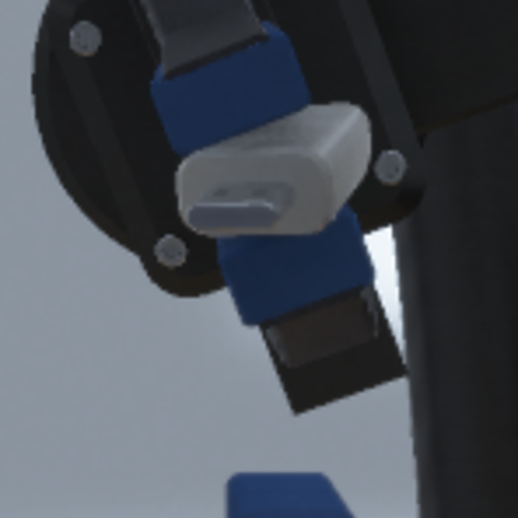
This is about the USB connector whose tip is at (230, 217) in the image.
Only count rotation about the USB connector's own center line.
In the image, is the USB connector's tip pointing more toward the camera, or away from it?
Toward

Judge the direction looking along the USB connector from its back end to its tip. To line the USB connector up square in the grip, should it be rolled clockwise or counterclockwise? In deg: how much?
Clockwise, 16°
